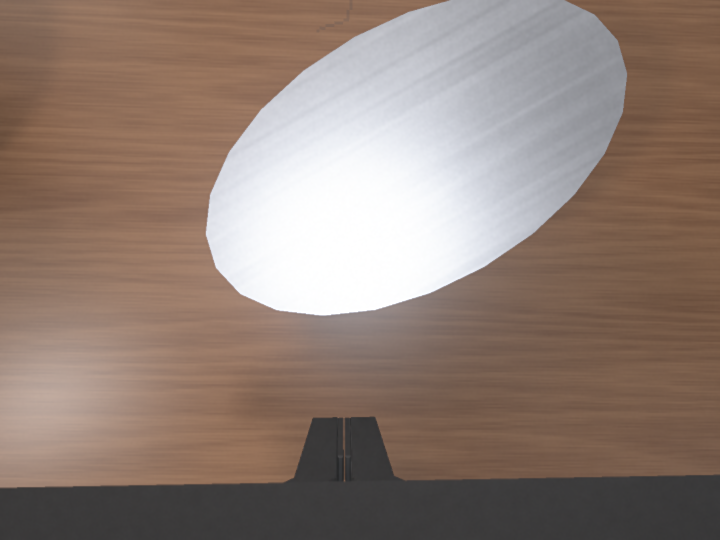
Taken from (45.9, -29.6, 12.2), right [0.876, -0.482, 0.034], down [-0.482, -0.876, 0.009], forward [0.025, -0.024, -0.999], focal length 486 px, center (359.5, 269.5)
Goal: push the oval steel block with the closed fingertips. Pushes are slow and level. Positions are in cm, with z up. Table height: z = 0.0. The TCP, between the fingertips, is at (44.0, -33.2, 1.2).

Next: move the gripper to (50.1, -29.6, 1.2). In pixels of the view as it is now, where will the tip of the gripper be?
(506, 174)

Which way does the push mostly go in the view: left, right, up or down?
up

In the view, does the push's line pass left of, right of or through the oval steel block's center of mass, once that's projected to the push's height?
Right of it

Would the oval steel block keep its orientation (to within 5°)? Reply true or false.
false
